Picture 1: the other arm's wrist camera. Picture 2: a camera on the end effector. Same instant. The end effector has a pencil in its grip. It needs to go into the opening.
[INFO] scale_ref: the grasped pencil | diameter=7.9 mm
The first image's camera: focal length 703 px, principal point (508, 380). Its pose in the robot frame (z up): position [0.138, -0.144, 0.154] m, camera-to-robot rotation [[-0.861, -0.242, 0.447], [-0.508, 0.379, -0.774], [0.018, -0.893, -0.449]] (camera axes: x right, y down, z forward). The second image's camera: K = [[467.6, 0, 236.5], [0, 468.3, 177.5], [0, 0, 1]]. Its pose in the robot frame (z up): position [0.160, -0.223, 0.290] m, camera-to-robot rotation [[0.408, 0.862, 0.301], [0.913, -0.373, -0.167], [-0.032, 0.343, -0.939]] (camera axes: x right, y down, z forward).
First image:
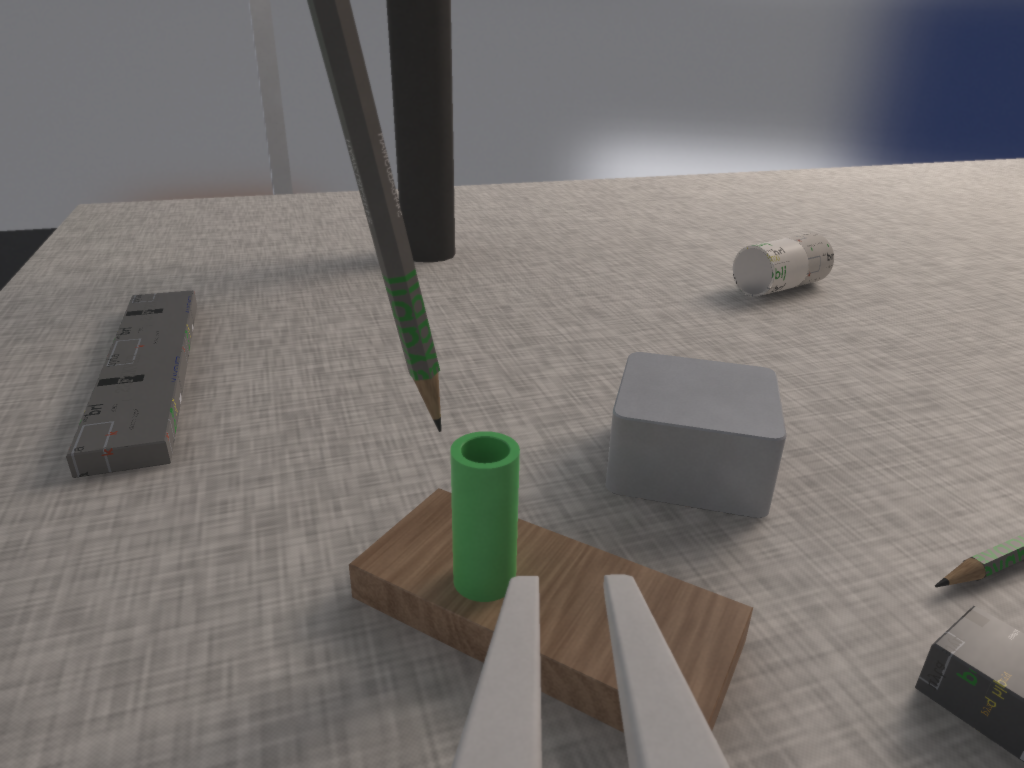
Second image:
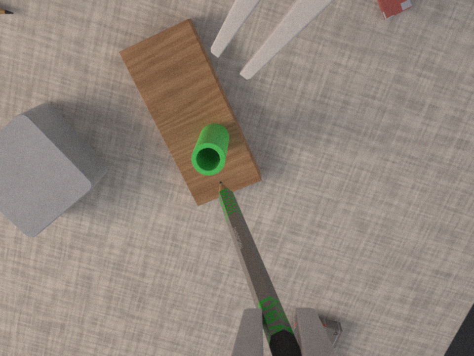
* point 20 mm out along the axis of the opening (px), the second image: (204, 172)
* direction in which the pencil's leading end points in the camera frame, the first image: [0.15, 0.83, 0.54]
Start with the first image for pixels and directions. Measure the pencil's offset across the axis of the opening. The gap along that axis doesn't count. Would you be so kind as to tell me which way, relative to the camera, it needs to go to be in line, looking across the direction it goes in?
Toward the camera
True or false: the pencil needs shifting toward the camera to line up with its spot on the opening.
True
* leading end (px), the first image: (440, 431)
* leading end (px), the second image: (220, 181)
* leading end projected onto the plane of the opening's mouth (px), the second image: (220, 180)
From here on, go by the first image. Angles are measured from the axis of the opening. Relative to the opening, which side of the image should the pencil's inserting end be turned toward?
Left
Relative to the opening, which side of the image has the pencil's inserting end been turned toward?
Right
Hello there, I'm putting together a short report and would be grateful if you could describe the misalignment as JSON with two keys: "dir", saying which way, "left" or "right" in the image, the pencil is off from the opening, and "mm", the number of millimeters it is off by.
{"dir": "left", "mm": 11.6}
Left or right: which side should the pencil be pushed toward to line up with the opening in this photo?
right
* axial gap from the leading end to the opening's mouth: 1.7 mm
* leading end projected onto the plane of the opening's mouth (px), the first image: (440, 436)
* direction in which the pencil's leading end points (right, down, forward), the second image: [-0.17, -0.35, 0.92]
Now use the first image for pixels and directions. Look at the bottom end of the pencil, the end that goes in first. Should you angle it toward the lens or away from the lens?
toward
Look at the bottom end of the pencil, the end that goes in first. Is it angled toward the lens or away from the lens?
away
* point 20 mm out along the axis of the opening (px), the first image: (485, 379)
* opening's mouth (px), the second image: (208, 159)
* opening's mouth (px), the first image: (485, 449)
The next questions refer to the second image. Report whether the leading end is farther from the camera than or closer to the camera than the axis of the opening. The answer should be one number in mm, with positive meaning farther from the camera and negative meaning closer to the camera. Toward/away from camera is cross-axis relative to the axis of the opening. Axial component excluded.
10.0
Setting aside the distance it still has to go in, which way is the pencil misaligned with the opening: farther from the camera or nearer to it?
Farther
